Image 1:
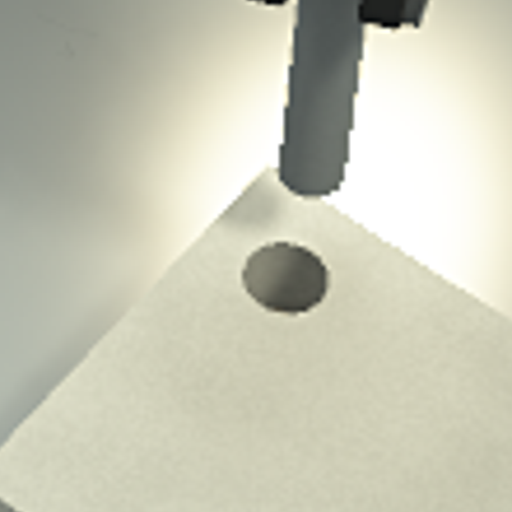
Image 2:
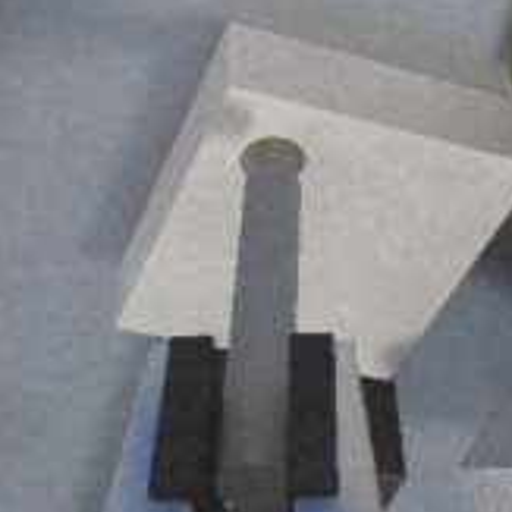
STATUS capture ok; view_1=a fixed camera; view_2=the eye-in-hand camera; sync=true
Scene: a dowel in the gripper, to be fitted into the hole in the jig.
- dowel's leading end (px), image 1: (312, 172)
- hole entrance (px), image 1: (285, 278)
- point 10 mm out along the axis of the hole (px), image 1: (297, 227)
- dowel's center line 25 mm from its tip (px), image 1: (331, 19)
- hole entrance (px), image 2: (272, 160)
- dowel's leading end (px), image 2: (272, 187)
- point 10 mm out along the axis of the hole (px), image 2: (274, 211)
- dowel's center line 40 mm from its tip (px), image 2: (255, 444)
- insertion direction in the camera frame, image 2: [-0.06, -0.59, 0.81]
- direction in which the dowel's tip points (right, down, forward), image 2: [0.01, -0.52, 0.85]
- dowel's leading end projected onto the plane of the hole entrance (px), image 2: (270, 128)
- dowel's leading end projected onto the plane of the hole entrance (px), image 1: (298, 232)
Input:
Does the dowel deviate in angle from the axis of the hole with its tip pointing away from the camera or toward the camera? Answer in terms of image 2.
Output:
away
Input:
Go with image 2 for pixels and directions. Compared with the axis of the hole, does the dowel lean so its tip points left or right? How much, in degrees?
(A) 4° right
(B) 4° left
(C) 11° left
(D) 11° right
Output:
A
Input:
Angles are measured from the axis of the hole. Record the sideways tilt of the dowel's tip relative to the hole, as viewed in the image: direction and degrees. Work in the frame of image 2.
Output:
Right, 4°
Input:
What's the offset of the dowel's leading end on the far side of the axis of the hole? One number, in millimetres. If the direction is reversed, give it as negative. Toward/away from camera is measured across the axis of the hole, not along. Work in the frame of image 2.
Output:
-6.7
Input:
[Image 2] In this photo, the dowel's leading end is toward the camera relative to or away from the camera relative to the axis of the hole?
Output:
toward
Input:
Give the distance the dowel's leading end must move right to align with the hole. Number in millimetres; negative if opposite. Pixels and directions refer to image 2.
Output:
0.1
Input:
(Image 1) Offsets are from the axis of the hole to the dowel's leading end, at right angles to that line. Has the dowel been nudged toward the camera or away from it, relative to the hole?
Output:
Away from it
